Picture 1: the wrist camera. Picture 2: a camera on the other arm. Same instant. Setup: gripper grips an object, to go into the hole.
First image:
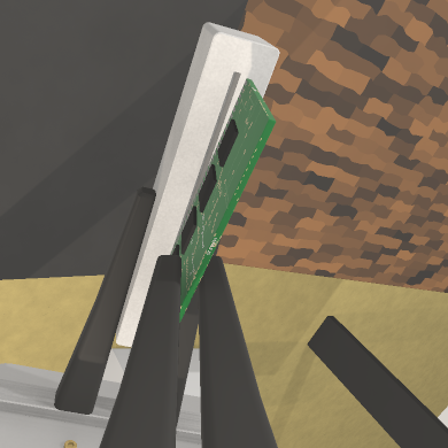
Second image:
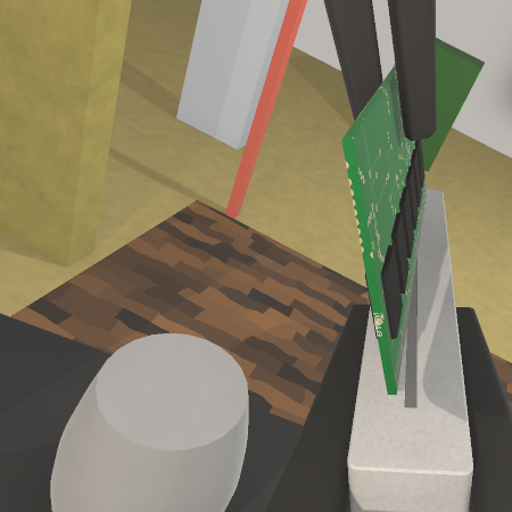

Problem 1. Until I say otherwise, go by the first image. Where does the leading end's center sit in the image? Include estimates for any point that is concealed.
[188, 216]
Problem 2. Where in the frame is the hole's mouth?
[188, 213]
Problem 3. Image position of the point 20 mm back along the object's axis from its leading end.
[188, 246]
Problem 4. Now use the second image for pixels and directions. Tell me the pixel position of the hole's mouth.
[413, 270]
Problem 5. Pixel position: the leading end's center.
[413, 263]
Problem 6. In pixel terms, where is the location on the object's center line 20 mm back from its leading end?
[403, 189]
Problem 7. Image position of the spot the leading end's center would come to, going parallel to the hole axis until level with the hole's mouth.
[413, 271]
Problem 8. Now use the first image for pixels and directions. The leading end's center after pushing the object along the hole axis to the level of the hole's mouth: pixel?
[188, 213]
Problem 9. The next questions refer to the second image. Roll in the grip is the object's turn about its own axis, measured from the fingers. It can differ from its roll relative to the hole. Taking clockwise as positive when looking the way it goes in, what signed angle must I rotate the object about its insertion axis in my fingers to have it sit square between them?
-21°
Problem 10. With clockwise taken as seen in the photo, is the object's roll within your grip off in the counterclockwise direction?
No
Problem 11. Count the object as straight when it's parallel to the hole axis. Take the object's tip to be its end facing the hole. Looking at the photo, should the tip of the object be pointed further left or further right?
It should be pointed further left.
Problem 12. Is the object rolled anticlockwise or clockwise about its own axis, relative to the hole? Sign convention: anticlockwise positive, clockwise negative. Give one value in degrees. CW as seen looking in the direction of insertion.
-4
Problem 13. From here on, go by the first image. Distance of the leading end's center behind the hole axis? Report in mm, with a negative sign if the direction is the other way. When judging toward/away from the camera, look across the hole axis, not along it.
0
